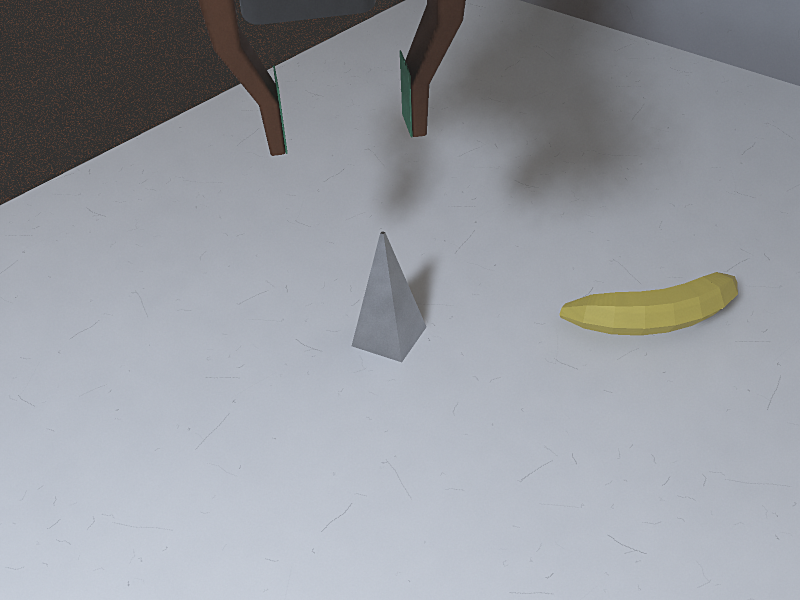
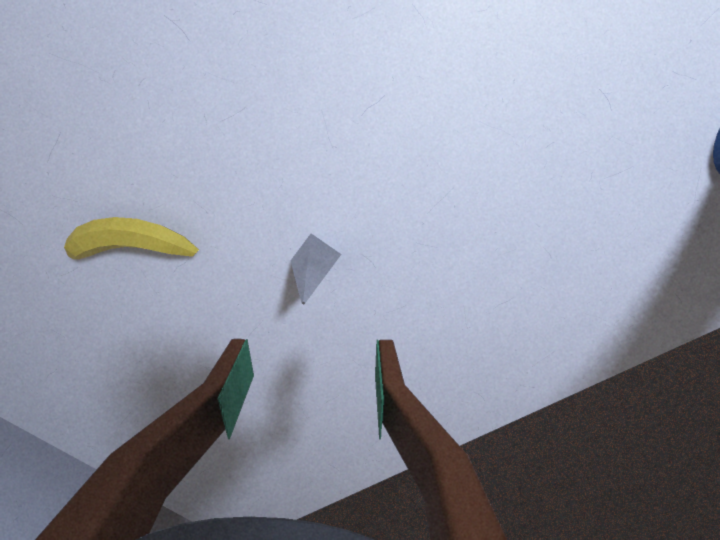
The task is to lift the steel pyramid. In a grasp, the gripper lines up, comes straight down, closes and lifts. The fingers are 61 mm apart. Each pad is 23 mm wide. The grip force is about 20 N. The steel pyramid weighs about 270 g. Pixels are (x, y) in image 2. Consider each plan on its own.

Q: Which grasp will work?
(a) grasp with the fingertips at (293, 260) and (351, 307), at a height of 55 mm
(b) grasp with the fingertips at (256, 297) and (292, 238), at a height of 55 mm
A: (a)
